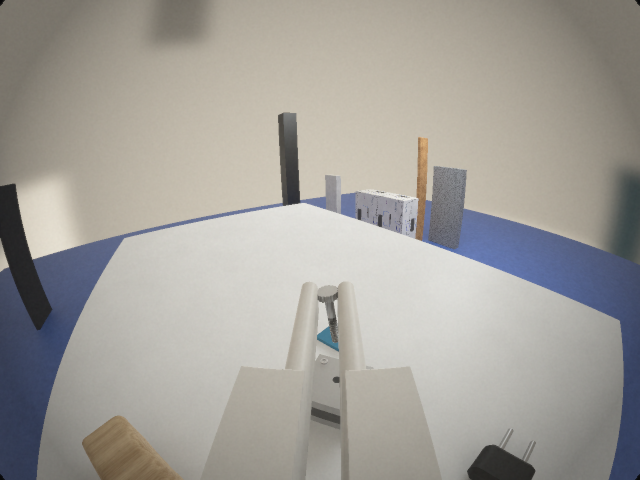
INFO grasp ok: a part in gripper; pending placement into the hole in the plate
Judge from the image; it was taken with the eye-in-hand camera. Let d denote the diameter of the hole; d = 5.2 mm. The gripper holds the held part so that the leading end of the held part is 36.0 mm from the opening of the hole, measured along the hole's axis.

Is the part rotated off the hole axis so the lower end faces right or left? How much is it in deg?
8 deg right
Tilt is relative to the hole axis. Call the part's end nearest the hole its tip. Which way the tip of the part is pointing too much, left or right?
It points too much to the right.
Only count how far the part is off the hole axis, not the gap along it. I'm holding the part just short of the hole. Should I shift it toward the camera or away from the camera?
I should shift it away from the camera.
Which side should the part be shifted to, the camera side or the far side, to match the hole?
The far side, 3.0 mm.
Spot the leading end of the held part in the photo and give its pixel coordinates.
(336, 340)
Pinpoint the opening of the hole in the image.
(336, 379)
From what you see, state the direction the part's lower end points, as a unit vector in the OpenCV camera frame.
[0.16, 0.93, 0.32]
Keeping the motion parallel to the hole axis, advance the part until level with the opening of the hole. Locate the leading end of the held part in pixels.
(335, 383)
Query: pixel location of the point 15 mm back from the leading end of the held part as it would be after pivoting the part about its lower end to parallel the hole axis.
(336, 316)
